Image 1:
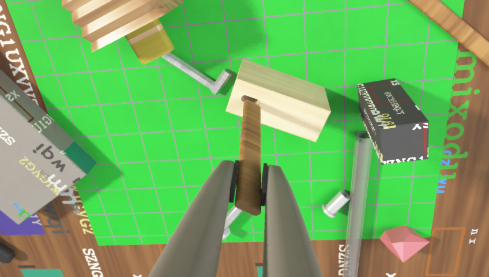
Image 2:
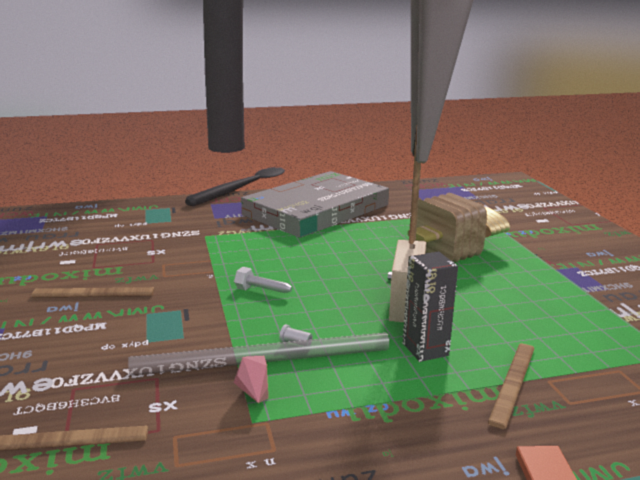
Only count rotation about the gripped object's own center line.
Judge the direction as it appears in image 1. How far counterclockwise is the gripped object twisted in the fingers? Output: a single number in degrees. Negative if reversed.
-24
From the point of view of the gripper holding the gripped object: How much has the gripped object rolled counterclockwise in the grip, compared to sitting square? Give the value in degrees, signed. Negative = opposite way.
-24
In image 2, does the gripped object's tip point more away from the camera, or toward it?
Away
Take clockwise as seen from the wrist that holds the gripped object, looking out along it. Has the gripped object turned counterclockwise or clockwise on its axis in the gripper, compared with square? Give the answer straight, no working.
Clockwise
